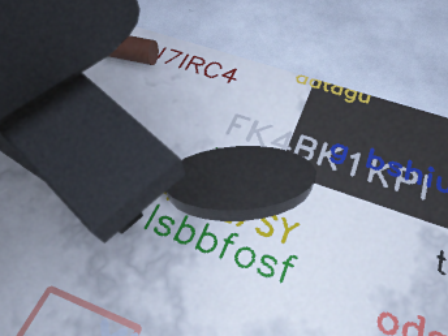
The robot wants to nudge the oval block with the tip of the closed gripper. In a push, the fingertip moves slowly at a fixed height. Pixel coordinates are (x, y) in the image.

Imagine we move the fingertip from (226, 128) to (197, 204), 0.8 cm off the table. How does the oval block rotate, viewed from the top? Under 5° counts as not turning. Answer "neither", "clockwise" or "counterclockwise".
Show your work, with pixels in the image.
In the image, it goes mostly down.
The center of mass is at (240, 183).
The push's line passes left of the center of mass.
Pushing down, left of the center of mass, turns it counterclockwise.
Answer: counterclockwise
